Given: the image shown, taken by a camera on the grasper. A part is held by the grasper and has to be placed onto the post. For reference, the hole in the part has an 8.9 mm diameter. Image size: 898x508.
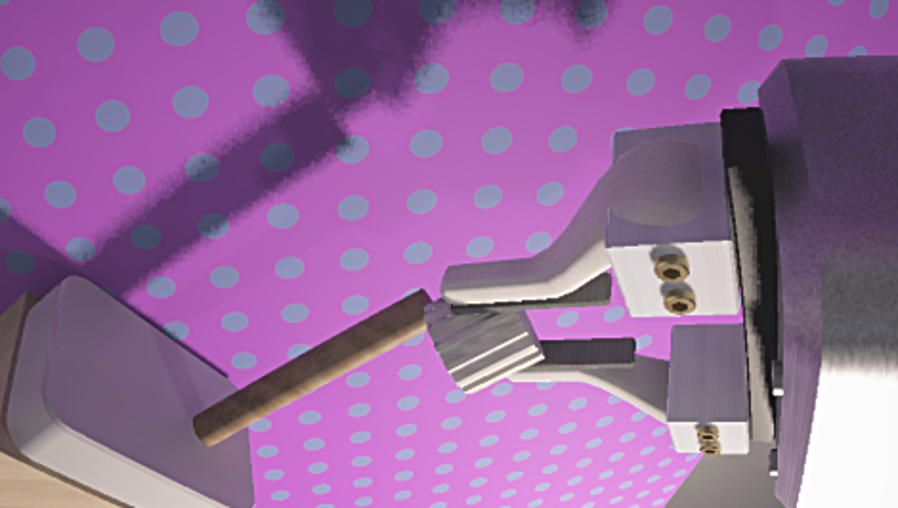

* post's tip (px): (431, 305)
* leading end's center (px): (448, 349)
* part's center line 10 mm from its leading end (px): (491, 327)
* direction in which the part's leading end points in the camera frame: [-0.87, 0.42, 0.26]
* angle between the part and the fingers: 28°
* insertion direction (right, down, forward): [-0.87, 0.42, 0.25]
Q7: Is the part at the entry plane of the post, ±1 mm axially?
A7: yes
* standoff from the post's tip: 0.2 mm
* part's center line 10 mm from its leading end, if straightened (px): (491, 328)
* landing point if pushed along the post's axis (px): (446, 350)
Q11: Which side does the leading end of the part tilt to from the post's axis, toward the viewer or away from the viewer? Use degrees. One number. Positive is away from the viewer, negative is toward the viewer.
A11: 0
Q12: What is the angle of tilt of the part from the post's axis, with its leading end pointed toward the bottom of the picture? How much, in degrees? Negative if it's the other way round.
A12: 0
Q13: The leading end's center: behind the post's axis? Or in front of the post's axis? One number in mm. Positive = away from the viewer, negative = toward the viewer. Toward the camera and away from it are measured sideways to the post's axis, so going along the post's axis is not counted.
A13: -6.5
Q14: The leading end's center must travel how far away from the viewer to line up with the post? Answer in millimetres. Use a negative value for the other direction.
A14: 6.5
